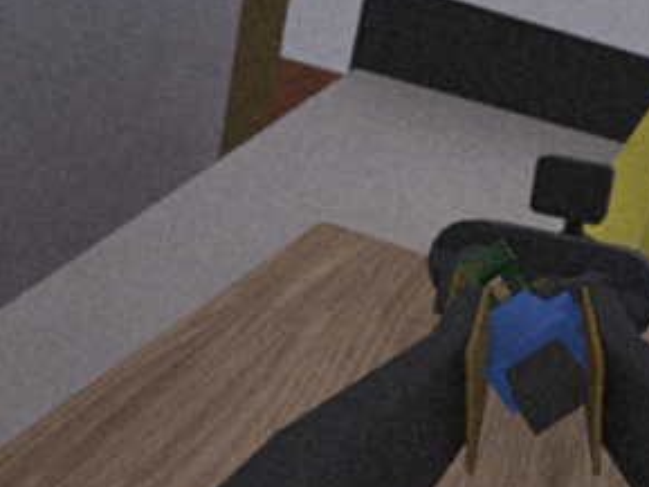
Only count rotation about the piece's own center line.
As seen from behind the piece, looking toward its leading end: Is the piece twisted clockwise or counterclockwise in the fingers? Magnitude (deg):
counterclockwise, 30 deg

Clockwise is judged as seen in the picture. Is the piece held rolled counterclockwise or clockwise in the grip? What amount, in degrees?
counterclockwise, 30 deg

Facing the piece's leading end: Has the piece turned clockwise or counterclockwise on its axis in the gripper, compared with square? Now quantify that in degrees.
clockwise, 30 deg

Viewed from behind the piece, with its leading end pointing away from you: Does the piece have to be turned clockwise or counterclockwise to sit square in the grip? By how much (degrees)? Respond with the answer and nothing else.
clockwise, 30 deg
